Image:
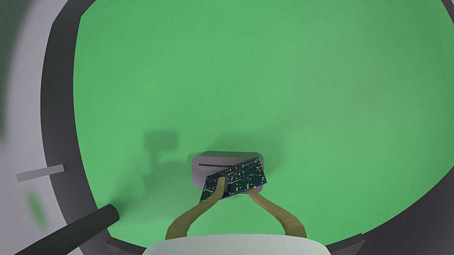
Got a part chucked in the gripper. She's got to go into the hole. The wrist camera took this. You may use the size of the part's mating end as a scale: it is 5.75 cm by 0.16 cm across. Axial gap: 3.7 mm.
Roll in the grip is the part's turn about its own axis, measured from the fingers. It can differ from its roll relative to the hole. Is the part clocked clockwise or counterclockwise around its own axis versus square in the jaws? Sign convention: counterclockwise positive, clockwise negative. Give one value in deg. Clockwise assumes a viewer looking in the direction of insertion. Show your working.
Across its leading end, its midline runs from (208, 176) to (257, 157)
Square in the fingers, that would run from (205, 167) to (259, 166)
So it's rolled about 23° counterclockwise
So: 23
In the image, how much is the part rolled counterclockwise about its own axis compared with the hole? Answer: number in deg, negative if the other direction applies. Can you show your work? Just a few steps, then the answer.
Across its leading end, its midline runs from (208, 176) to (257, 157)
Matched to the hole, that would run from (205, 167) to (259, 166)
So it's rolled about 23° counterclockwise
So: 23
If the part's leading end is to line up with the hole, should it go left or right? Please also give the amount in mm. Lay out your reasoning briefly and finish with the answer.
Leading end at (232, 167), hole at (224, 166)
Gap along the axis ≈ 3.7 mm
Pushed straight in, it lands at (232, 166)
Its miss has a component of 8.4 px right
Scale that way ≈ 0.93 px/mm
Offset = 8.4 / 0.93 = 9.0 mm
So: left, 9.0 mm
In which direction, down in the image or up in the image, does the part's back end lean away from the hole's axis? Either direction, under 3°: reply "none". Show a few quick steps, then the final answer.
Leading end at (232, 167)
30 mm back along its center line: (231, 183)
If it were straight, that would be at (225, 177)
The difference has a component of 6.0 px down in the image
At about 1.07 px/mm, that's 6.0 / 1.07 = 5.6 mm
Its back end leans asin(5.6 / 30) = 11° that way, so its leading end points up in the image
So: down
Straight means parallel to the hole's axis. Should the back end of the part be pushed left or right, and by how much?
Left, 11°
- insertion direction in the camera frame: [0.23, -0.04, 0.97]
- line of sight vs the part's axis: 27°
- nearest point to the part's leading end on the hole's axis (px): (223, 167)
